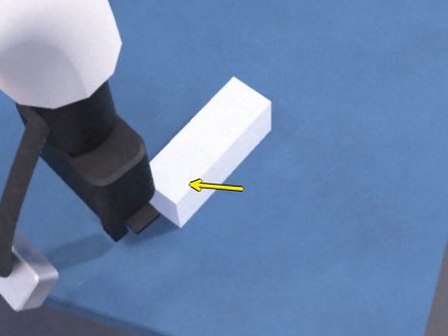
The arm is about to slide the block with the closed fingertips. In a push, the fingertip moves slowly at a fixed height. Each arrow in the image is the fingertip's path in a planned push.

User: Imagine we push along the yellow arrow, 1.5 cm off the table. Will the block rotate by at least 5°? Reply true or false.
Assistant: true
